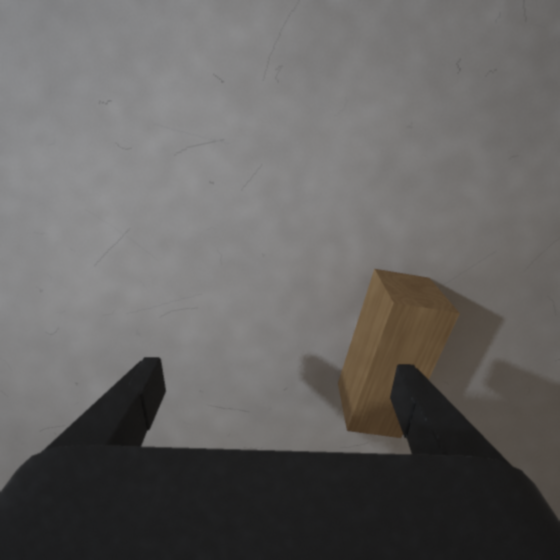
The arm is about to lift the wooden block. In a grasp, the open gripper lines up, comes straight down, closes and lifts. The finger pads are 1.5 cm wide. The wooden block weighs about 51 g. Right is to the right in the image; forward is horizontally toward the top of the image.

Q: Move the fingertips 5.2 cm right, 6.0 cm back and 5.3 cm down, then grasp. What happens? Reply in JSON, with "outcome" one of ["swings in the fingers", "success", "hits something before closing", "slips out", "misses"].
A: {"outcome": "success"}

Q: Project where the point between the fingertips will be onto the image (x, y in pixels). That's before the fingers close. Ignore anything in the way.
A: (367, 394)
